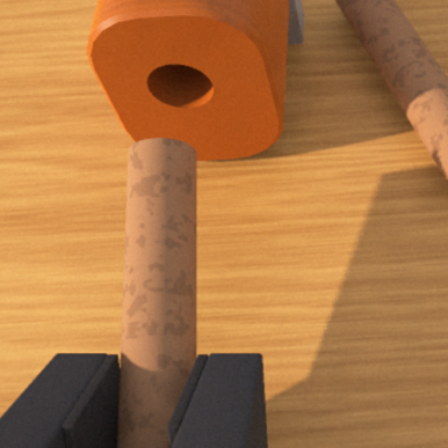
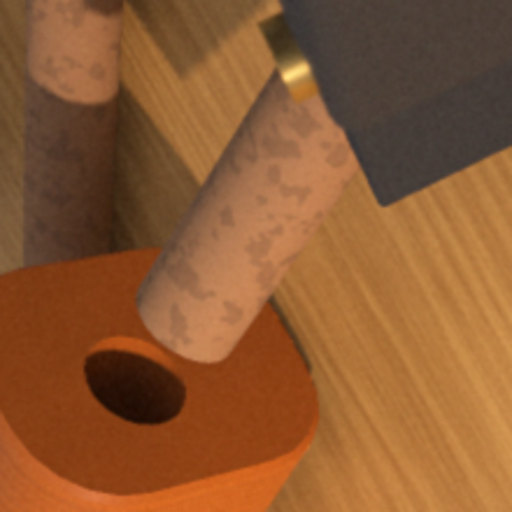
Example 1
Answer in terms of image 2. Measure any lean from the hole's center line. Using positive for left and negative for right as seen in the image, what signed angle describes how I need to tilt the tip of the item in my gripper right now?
-5°

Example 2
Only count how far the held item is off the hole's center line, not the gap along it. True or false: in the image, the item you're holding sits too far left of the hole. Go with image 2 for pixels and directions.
False

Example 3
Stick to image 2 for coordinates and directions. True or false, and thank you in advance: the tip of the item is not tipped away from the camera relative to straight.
True

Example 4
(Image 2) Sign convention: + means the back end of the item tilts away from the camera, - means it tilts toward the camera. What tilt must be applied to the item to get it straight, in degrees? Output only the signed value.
-10
